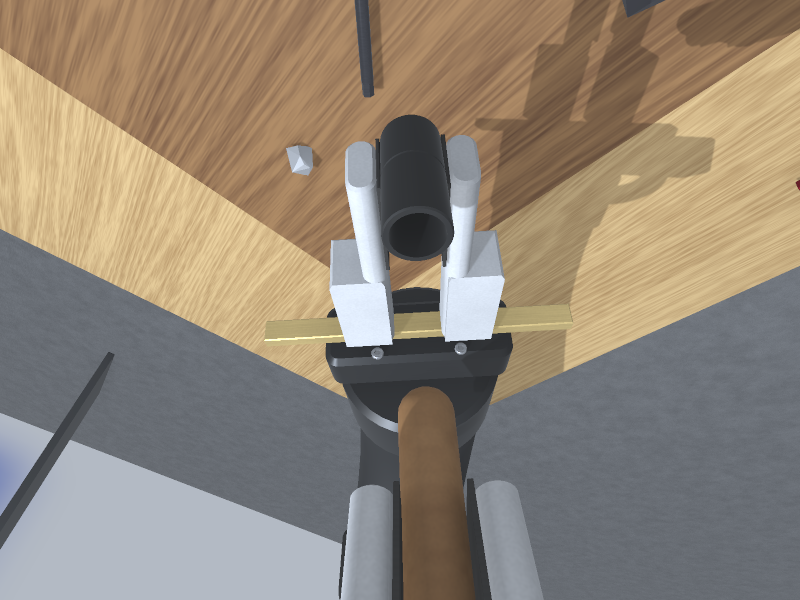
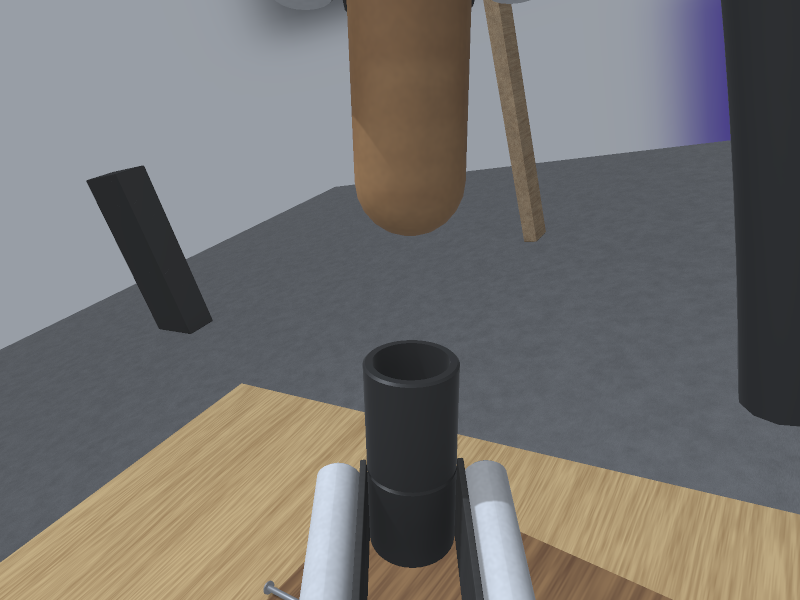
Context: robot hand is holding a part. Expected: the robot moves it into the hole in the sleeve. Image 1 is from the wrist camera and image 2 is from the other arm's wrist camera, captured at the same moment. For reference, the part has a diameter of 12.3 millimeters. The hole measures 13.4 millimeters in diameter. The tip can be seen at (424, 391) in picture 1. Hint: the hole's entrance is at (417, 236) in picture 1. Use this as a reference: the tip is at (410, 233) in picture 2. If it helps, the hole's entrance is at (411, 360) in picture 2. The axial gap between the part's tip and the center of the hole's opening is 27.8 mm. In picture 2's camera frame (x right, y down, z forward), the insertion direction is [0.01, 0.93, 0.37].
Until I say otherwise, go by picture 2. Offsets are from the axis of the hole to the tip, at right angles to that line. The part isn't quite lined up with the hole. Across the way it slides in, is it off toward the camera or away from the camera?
toward
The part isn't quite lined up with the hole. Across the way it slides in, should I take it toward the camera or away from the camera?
away
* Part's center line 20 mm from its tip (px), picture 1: (430, 478)
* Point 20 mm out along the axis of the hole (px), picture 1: (423, 302)
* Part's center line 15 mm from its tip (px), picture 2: (409, 93)
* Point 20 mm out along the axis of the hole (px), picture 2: (410, 247)
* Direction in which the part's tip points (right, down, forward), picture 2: [0.01, 0.93, 0.37]
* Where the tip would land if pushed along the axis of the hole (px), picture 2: (411, 435)
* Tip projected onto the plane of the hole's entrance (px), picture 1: (417, 297)
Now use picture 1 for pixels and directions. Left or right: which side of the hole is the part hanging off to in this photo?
left
